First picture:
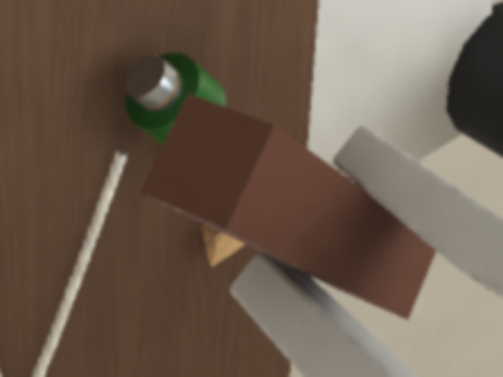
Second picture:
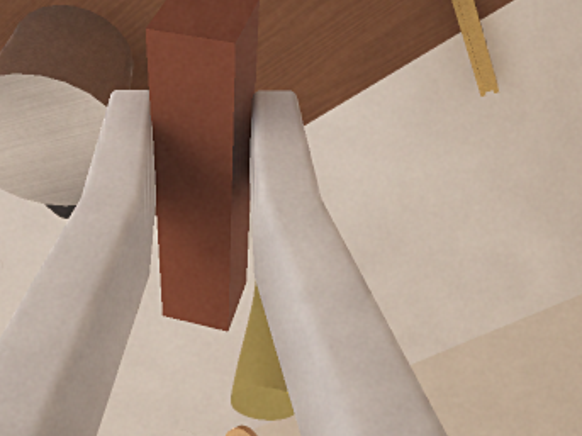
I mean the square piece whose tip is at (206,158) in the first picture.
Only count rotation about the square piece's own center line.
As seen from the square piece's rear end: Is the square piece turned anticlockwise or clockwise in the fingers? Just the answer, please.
clockwise

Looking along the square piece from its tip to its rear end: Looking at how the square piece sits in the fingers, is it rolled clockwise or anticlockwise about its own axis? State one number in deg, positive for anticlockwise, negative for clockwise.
17

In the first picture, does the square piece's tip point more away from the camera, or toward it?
toward

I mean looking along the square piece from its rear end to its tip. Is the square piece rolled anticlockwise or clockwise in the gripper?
clockwise
